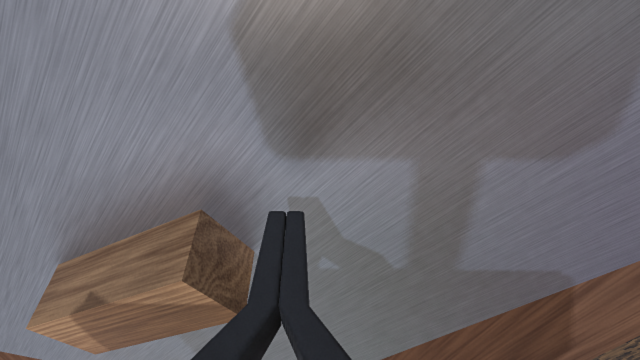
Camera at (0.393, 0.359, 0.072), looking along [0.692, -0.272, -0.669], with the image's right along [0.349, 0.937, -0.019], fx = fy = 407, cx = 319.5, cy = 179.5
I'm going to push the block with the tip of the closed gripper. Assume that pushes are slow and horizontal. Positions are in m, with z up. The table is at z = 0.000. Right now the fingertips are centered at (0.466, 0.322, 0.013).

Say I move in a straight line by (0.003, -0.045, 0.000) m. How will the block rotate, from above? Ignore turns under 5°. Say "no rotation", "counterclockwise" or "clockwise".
counterclockwise
